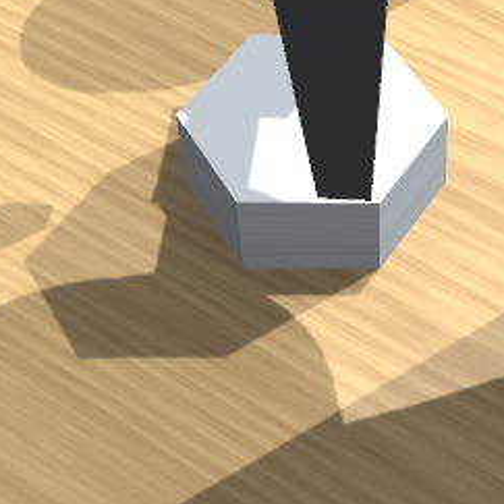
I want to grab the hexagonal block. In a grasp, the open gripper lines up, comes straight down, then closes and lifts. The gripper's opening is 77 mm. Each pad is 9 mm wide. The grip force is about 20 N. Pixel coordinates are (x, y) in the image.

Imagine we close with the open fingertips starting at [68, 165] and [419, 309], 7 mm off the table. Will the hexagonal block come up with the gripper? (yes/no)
no
